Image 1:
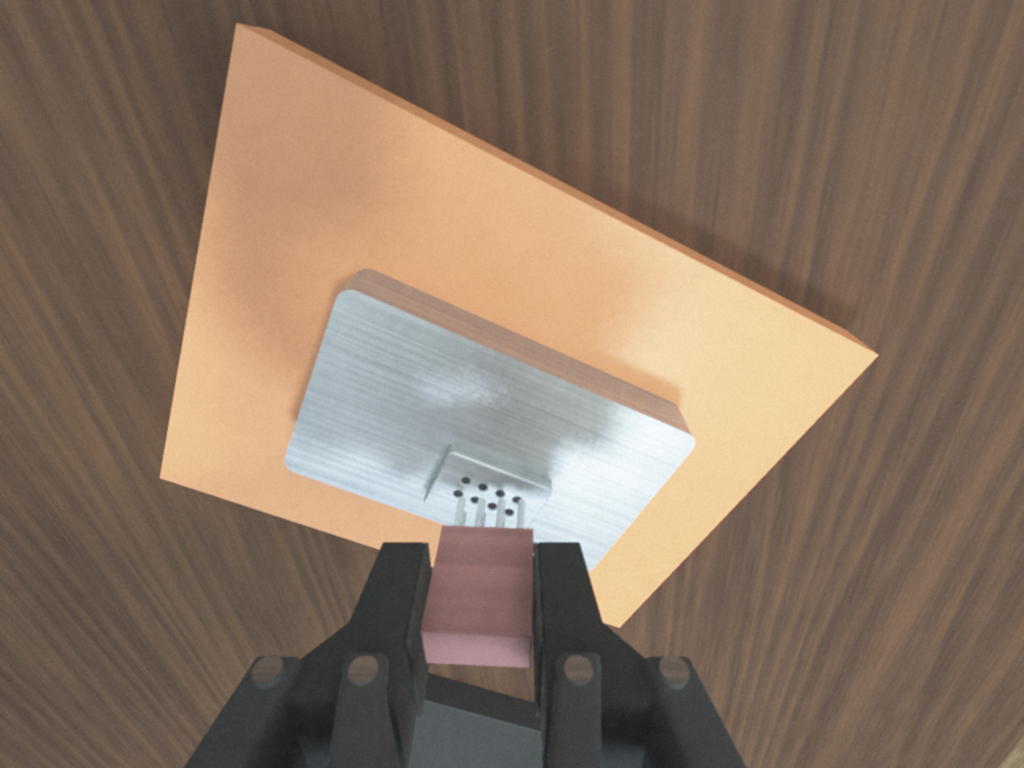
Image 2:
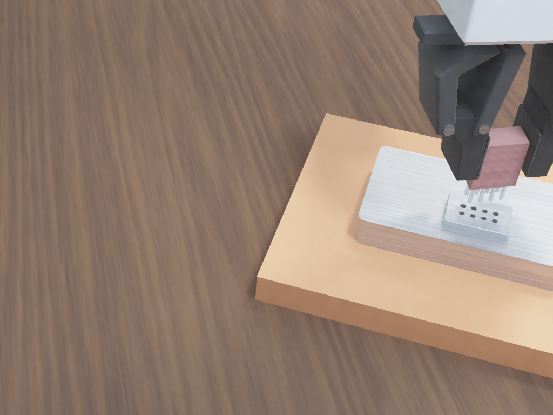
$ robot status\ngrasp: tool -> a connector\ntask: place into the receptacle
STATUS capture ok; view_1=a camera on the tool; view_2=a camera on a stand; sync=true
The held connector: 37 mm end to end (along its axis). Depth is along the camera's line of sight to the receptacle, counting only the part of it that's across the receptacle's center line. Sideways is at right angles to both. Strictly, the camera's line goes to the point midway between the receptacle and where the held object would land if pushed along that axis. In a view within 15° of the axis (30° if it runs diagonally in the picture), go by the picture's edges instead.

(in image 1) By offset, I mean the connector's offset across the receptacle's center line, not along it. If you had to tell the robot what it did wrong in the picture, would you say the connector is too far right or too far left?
I'd say it's too far right.
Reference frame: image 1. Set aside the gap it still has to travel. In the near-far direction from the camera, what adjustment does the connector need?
Move it farther from the camera.
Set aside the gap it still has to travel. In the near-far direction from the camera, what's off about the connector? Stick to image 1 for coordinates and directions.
It's too near the camera.
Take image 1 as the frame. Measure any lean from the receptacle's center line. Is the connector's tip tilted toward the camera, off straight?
Yes.
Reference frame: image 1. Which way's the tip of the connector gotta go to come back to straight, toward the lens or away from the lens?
Away
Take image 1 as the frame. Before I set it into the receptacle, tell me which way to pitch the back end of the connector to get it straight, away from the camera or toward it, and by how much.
Toward the camera by 3°
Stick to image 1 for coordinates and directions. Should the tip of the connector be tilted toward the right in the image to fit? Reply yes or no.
no
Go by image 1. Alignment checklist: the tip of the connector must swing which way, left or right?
left
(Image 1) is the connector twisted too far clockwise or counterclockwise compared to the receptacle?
counterclockwise
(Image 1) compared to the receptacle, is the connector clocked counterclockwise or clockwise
counterclockwise
